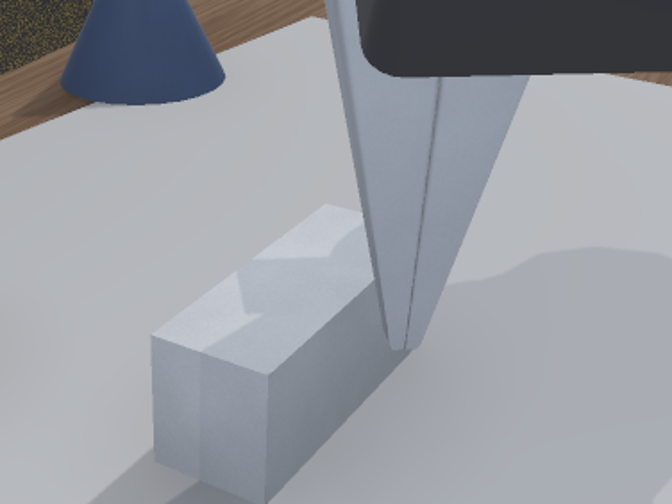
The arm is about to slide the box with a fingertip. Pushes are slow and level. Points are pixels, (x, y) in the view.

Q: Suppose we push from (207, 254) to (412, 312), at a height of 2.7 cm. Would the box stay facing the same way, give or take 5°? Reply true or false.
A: false
